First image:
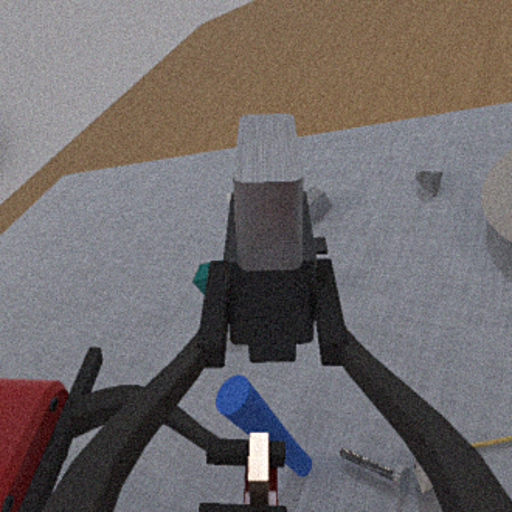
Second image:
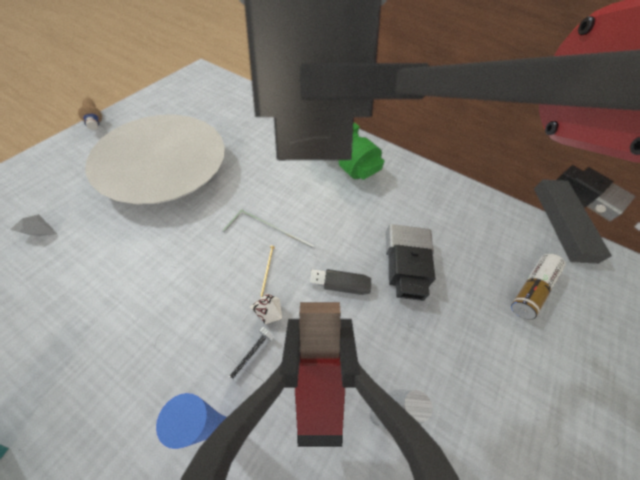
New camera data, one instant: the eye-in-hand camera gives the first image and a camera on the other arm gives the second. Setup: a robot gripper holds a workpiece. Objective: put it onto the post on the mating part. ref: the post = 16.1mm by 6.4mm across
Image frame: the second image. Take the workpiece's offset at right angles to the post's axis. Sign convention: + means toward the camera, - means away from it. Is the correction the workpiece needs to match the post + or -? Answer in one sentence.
The correction is +.
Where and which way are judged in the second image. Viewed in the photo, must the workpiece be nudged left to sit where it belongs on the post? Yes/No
No
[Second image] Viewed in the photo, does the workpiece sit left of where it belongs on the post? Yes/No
Yes
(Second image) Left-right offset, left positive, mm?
1.8 mm
